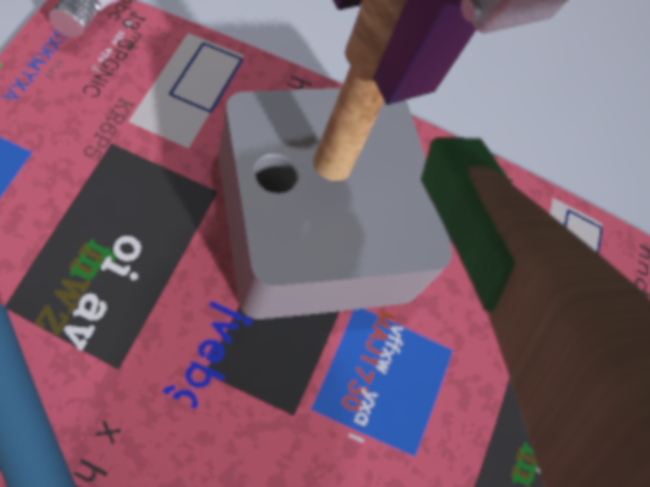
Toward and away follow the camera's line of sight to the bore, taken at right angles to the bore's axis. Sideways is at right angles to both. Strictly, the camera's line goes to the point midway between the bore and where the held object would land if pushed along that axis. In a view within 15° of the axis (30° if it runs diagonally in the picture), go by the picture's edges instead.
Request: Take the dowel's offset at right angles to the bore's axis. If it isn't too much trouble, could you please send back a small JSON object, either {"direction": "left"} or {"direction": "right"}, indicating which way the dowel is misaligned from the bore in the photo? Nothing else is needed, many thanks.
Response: {"direction": "right"}
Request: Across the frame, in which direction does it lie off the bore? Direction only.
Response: right
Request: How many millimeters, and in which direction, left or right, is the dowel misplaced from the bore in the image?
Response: 16.2 mm, right
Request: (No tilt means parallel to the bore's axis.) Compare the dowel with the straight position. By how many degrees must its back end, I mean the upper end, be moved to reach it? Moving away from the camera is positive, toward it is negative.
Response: -10°
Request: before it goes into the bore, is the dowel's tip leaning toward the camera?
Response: yes
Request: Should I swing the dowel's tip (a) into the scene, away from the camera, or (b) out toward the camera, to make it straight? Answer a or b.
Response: a
